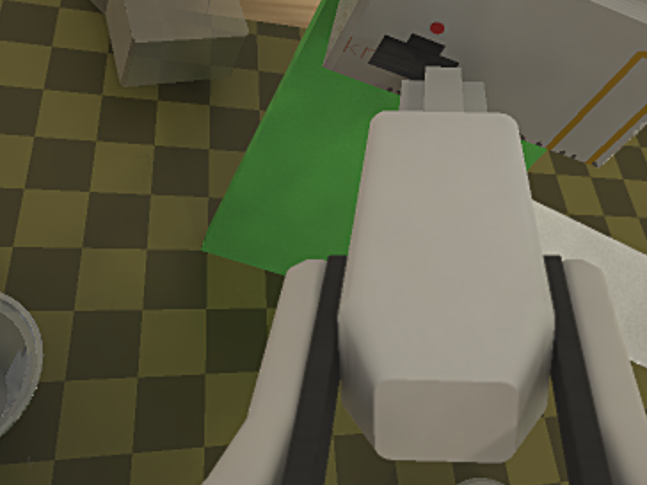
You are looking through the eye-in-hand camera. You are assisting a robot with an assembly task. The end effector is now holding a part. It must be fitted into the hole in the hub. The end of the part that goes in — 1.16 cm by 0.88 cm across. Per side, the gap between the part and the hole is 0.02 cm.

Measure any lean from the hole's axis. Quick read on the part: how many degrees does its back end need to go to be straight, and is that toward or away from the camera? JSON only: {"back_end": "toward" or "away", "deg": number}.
{"back_end": "away", "deg": 22}

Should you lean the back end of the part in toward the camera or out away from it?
away

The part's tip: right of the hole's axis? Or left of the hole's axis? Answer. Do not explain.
right

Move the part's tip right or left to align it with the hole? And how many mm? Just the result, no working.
left, 4.8 mm

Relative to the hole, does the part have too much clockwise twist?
No.

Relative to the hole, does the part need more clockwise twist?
Yes.

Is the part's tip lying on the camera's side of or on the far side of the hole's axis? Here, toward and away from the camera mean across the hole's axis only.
far side

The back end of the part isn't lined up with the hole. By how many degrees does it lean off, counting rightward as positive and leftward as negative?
+2°

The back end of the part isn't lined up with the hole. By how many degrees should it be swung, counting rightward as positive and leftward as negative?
-2°
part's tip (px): (442, 100)
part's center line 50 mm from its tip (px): (445, 394)
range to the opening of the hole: 11.2 cm
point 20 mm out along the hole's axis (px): (397, 177)
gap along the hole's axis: 5.2 mm
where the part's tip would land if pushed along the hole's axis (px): (444, 74)
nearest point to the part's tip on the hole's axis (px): (409, 89)
